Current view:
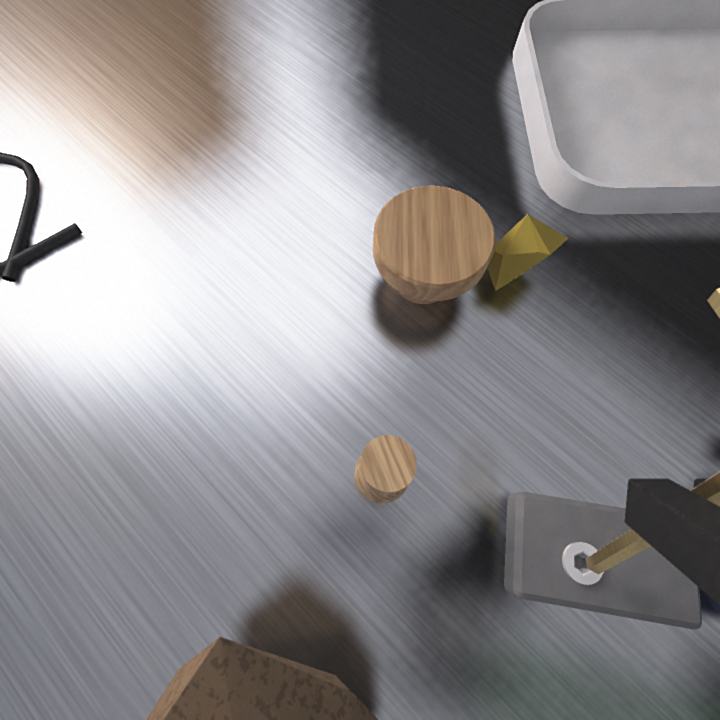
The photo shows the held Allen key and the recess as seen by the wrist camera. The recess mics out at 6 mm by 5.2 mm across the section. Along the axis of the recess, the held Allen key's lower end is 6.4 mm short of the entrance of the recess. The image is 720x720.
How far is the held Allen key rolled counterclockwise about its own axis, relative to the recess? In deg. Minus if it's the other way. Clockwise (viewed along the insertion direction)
+9
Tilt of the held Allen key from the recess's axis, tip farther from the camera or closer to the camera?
Farther
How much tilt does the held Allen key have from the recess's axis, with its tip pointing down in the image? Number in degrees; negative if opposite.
+17
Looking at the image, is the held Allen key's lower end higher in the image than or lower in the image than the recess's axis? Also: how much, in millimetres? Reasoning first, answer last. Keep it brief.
Tip at [594, 564], recess at [584, 563]
Gap along the axis ≈ 6.4 mm
Pushed straight in, it lands at [584, 562]
Its miss has a component of 0.5 px up in the image
Scale that way ≈ 3.57 px/mm
Offset = 0.5 / 3.57 = 0.1 mm
=> 0.1 mm higher
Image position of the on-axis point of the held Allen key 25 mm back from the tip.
[637, 539]
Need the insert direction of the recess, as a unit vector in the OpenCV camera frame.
[0.00, 0.34, 0.94]
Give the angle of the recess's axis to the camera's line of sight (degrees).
26
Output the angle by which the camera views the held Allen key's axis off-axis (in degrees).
28
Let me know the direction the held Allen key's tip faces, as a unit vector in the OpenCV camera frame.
[0.02, 0.61, 0.79]
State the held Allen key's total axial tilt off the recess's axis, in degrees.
18
